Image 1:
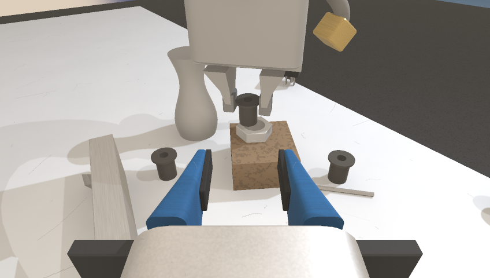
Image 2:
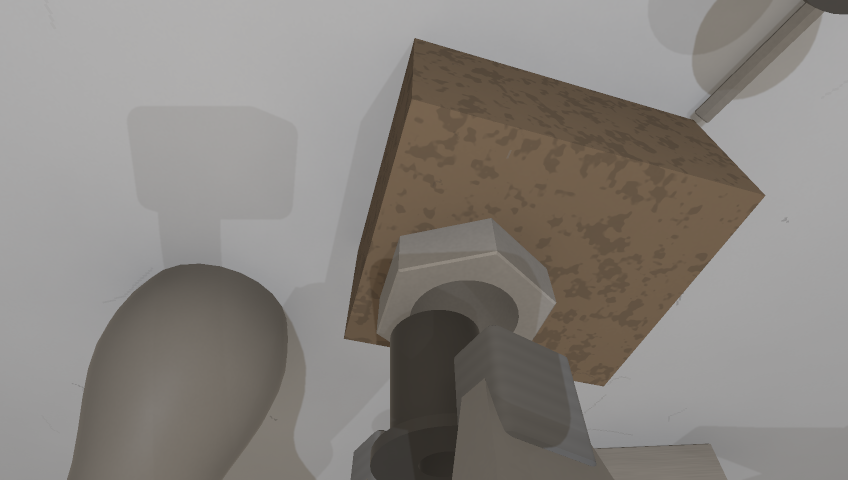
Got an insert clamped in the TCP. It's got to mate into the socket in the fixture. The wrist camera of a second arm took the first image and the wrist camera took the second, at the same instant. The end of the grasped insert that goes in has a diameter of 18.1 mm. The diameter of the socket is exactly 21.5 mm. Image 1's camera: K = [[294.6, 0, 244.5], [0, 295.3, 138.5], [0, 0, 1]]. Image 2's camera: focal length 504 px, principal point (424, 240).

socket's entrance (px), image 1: (254, 124)
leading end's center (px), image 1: (248, 121)
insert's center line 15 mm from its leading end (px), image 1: (248, 108)
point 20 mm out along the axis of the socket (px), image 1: (254, 107)
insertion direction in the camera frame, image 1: [0.01, 0.82, 0.58]
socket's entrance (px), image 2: (464, 320)
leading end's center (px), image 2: (435, 340)
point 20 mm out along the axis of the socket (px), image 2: (471, 410)
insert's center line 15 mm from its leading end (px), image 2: (440, 407)
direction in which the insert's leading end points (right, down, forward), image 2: [-0.05, -0.65, 0.76]
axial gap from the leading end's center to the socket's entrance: 1.6 mm
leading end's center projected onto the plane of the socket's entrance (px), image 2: (435, 333)
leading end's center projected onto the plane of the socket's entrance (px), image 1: (248, 122)
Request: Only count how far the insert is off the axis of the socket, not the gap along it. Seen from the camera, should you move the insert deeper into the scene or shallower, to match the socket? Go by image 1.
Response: Shallower
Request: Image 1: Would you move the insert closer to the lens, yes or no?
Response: Yes
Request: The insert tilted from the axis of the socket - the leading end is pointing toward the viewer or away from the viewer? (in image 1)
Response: away
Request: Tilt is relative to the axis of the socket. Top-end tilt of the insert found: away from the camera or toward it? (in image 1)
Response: The top end is tilted 4° toward the camera.
